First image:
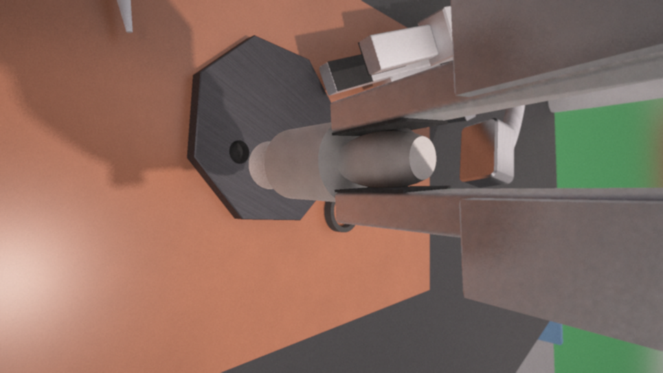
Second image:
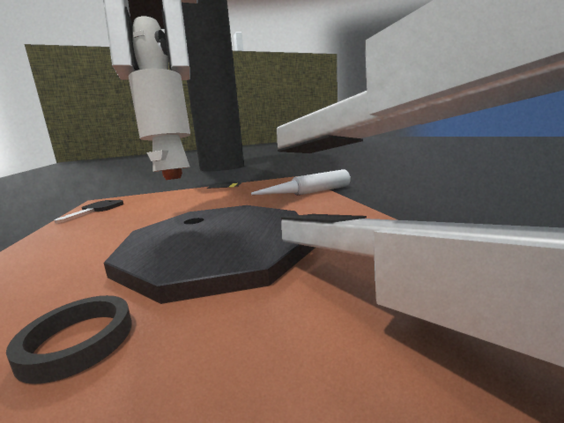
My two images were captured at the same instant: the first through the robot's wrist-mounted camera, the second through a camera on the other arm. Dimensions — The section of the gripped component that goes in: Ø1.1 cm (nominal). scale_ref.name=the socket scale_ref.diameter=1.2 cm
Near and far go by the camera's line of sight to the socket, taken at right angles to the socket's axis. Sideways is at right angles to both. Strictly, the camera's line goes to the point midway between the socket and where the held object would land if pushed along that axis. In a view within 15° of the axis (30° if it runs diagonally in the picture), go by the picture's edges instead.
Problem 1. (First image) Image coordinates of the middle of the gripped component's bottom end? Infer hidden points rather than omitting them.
[263, 165]
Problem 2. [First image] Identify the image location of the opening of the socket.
[239, 152]
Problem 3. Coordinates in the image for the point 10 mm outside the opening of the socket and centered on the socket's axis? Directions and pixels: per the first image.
[251, 150]
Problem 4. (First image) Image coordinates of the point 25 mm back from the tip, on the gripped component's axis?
[295, 164]
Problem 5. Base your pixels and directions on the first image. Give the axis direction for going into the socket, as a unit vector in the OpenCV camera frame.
[-0.73, 0.00, 0.68]
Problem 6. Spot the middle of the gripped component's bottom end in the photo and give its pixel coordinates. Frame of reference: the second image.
[173, 179]
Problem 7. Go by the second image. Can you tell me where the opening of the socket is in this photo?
[193, 221]
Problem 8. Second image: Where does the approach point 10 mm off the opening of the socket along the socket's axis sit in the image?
[191, 205]
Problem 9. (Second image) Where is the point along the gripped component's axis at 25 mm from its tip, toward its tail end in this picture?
[165, 136]
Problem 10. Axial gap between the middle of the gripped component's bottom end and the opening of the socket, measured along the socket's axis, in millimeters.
26.0 mm
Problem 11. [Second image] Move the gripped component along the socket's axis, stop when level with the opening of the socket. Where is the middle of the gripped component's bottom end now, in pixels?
[180, 220]
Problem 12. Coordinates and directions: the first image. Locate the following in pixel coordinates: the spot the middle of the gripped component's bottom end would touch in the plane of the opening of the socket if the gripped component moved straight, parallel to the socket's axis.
[231, 167]
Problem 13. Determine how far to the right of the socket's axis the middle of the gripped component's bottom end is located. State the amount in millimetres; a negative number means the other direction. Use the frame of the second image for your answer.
-7.7
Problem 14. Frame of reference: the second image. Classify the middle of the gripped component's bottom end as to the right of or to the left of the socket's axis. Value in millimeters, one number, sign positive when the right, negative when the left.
-7.7
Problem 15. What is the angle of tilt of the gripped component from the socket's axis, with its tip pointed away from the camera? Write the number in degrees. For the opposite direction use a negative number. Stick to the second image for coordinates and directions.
-8
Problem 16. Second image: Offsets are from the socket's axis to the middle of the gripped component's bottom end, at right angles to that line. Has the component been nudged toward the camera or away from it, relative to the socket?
Away from it
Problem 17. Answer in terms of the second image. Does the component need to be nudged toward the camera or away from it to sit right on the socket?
Toward it
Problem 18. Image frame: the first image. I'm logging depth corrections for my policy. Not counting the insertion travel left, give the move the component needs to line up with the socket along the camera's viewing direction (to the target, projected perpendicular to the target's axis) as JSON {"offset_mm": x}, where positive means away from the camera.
{"offset_mm": 5.6}
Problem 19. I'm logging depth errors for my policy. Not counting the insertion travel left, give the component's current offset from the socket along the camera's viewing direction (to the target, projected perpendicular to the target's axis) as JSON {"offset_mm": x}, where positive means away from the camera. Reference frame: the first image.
{"offset_mm": -5.6}
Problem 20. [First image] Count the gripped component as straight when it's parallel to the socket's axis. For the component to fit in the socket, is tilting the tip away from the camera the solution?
No
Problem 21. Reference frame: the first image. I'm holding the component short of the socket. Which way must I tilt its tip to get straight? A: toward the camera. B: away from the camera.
A
